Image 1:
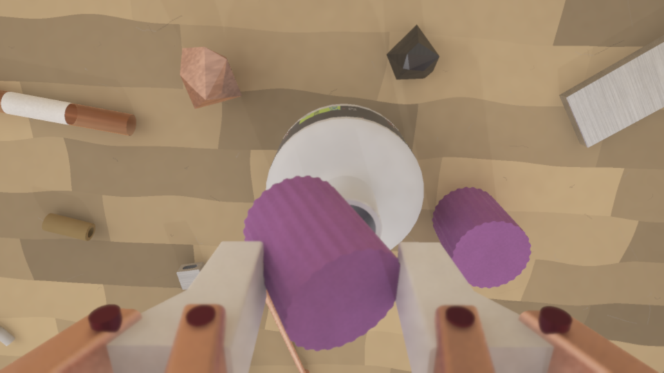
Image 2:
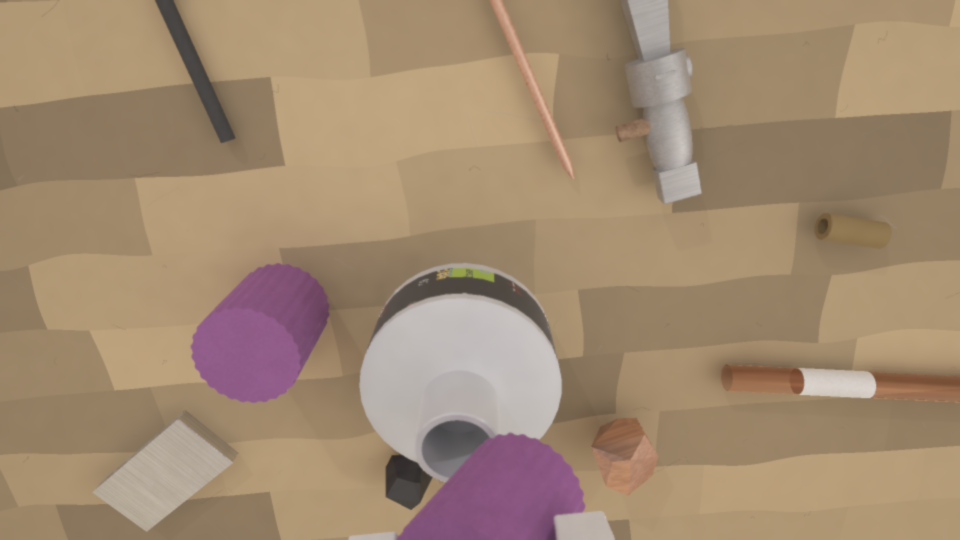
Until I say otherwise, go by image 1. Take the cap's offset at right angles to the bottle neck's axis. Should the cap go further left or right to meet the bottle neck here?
right
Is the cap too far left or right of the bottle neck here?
left
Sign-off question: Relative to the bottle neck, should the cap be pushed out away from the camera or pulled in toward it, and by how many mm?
Out away from the camera, 6.3 mm
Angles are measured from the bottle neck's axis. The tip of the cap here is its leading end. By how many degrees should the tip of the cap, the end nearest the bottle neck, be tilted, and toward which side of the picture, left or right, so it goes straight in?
26° to the right
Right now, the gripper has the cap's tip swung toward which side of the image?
Left
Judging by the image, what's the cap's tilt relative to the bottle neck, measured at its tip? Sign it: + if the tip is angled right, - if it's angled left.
-26°
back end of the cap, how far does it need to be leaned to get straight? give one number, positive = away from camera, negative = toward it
-9°
